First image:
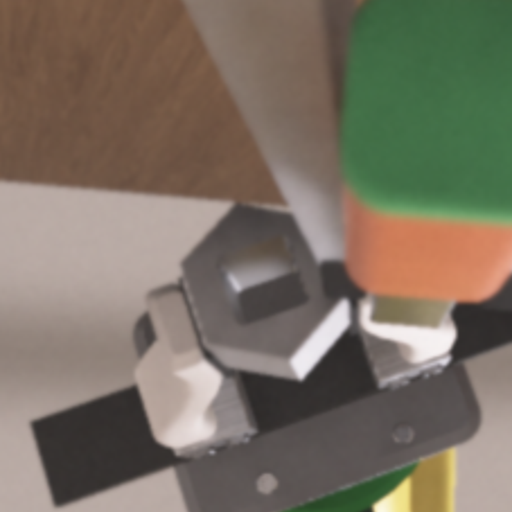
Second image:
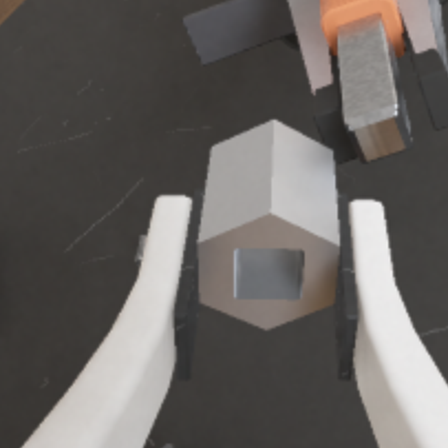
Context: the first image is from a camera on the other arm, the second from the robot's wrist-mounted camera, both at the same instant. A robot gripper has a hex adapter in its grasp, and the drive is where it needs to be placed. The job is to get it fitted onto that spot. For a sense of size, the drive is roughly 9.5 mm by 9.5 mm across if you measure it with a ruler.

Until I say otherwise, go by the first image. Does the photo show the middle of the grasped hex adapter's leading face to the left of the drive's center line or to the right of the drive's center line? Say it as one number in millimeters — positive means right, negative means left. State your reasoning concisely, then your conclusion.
Leading end at (262, 280), drive at (407, 292)
Gap along the axis ≈ 0.3 mm
Pushed straight on, it lands at (262, 279)
Its miss has a component of 145.3 px left
Scale that way ≈ 7.63 px/mm
Offset = 145.3 / 7.63 = 19.0 mm
Final answer: -19.0
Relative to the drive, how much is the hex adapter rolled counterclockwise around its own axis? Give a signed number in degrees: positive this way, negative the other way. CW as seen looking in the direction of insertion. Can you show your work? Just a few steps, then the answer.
Across its leading end, its midline runs from (190, 304) to (333, 255)
Matched to the drive, that would run from (187, 274) to (336, 286)
So it's rolled about 24° clockwise
Final answer: -24
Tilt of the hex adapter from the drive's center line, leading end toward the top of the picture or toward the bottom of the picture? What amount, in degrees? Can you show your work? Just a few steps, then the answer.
Leading end at (262, 280)
20 mm back along its center line: (274, 306)
If it were straight, that would be at (273, 306)
The difference has a component of 0.0 px toward the bottom of the picture
At about 6.56 px/mm, that's 0.0 / 6.56 = 0.0 mm
Its tail end leans asin(0.0 / 20) = 0° that way
Final answer: 0°
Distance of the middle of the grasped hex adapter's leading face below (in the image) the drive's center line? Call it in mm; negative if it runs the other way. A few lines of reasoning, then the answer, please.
Leading end at (262, 280), drive at (407, 292)
Gap along the axis ≈ 0.3 mm
Pushed straight on, it lands at (262, 279)
Its miss has a component of 11.5 px toward the top of the picture
Scale that way ≈ 7.48 px/mm
Offset = 11.5 / 7.48 = 1.5 mm
Final answer: -1.5
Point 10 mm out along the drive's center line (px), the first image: (403, 305)
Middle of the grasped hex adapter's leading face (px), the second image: (272, 175)
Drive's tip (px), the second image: (379, 139)
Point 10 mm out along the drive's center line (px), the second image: (385, 176)
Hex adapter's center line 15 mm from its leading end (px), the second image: (269, 235)
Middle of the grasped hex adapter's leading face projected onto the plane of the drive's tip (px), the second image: (272, 174)
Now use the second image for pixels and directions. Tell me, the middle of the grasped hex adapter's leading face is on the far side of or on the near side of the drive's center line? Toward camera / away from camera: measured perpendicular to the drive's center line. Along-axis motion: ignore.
Far side
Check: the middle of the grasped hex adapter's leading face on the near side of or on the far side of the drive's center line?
Far side
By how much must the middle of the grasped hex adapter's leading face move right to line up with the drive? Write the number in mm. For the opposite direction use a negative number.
+18.1
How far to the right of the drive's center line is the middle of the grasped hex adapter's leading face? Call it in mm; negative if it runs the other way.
-18.1
